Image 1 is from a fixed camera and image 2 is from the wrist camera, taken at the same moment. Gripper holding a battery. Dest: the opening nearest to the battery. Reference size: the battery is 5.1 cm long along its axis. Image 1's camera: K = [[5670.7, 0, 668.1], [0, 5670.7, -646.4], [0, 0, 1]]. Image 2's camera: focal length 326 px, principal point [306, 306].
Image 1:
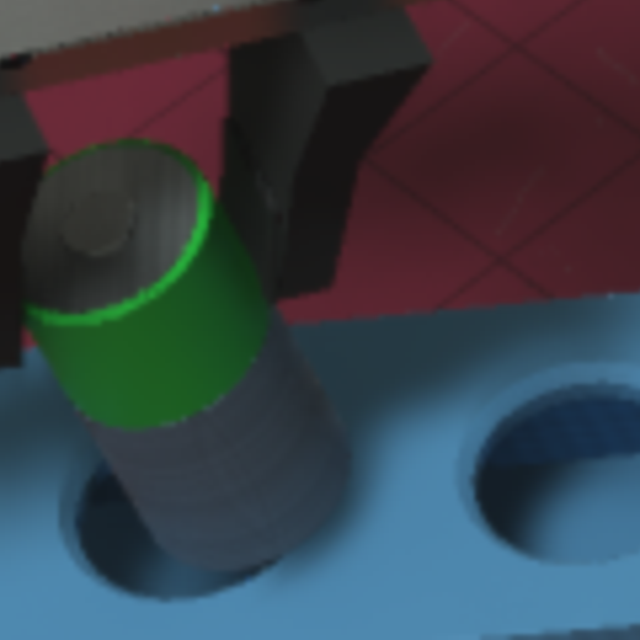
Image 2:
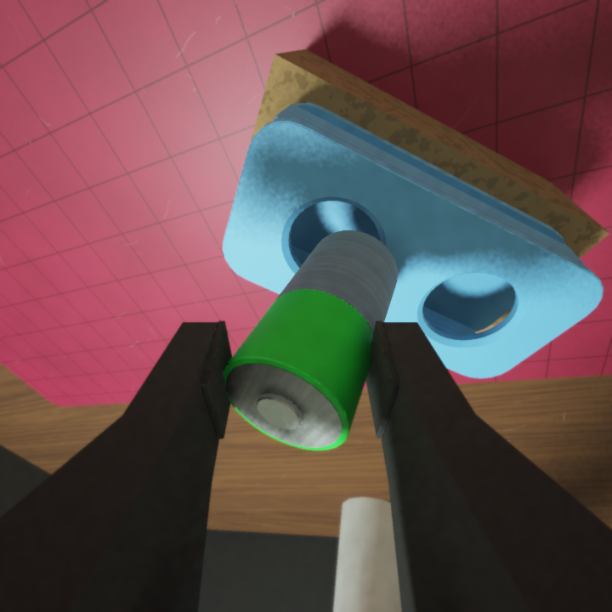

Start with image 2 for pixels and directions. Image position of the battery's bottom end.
[353, 270]
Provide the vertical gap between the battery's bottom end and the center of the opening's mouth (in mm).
4 mm
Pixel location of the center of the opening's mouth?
[332, 248]
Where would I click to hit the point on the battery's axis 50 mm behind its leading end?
[281, 409]
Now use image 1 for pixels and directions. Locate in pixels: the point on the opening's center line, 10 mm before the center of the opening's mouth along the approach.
[174, 442]
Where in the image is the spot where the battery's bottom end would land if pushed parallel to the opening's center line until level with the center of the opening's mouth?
[253, 501]
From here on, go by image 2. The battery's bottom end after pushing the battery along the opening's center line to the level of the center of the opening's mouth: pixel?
[354, 263]
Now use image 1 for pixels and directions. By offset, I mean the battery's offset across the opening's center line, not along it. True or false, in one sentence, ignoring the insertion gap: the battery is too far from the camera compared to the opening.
False, it is not too far from the camera.
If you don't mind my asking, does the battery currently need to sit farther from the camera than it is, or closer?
farther
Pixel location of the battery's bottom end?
[248, 479]
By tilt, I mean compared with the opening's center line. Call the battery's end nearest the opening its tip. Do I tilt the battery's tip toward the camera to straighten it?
Yes.
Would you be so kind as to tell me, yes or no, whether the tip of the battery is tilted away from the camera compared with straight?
Yes
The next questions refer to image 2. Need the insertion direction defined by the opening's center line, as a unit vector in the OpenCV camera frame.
[0.18, -0.63, 0.76]
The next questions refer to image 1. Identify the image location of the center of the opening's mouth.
[187, 497]
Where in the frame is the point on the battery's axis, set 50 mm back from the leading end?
[101, 228]
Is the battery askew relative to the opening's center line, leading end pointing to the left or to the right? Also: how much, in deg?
Right, 11.3°
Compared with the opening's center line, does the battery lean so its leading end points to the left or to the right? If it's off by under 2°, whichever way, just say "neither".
Right
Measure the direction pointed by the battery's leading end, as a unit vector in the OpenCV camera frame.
[0.29, 0.70, 0.65]
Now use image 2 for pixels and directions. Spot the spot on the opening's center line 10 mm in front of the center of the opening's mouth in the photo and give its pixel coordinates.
[328, 266]
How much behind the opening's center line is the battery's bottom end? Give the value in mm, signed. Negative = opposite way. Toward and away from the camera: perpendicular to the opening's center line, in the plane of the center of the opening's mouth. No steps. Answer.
4
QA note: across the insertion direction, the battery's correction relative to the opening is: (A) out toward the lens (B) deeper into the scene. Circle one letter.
A
